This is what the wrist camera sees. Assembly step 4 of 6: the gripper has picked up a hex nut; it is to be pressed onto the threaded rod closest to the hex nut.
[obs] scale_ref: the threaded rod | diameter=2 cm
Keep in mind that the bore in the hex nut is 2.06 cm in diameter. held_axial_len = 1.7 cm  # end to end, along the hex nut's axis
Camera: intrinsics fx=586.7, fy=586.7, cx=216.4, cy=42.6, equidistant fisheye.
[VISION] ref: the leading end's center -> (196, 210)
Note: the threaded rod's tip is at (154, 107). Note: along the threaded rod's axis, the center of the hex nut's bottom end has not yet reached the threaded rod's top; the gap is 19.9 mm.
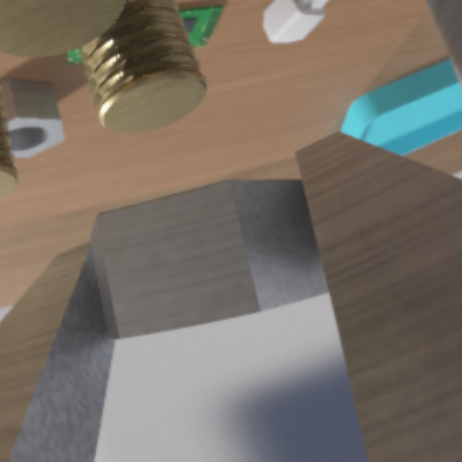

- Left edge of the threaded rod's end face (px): (104, 124)
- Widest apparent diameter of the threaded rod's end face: 106 px
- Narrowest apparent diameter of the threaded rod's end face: 45 px
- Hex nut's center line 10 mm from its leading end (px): (210, 273)
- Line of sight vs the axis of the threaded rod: 65 degrees
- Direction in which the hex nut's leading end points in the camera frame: [-0.22, -0.88, 0.43]
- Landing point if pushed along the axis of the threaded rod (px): (157, 100)
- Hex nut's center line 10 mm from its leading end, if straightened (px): (218, 270)

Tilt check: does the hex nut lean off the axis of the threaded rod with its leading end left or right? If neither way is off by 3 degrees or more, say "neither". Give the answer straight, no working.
Right

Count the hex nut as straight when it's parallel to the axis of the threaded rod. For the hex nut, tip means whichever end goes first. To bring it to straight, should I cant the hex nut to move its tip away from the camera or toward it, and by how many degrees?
Tip away from the camera, 4°

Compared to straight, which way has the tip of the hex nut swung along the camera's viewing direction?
Toward the camera

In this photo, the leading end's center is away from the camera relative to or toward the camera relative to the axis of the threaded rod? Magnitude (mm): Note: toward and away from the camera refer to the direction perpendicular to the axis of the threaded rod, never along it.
2.3 mm toward

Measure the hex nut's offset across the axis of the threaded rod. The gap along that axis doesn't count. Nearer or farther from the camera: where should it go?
farther
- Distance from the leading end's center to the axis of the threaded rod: 2.5 mm
